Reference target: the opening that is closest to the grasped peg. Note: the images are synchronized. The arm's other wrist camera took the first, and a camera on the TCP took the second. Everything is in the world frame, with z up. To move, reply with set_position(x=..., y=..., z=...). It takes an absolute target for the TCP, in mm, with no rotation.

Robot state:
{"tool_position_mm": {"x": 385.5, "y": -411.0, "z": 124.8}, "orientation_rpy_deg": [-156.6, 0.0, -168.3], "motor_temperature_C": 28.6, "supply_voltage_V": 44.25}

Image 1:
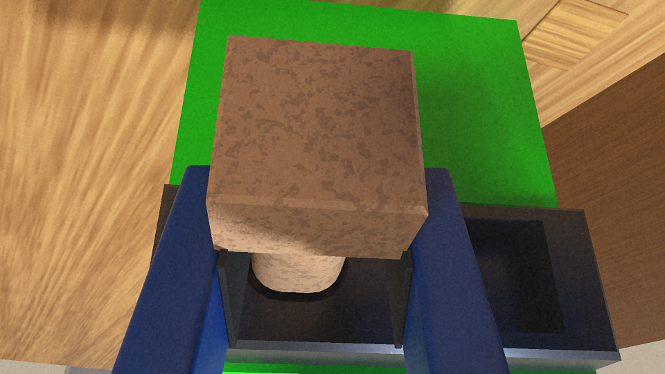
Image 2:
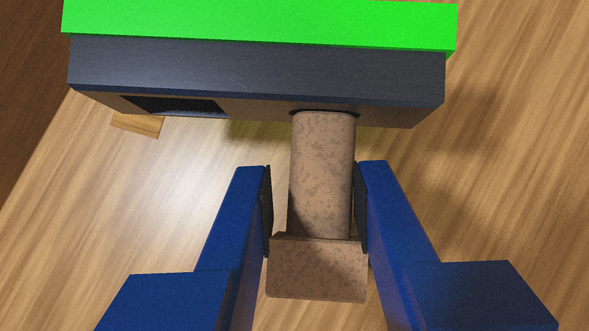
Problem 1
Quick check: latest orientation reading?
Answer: [-156.6, 0.0, -168.3]
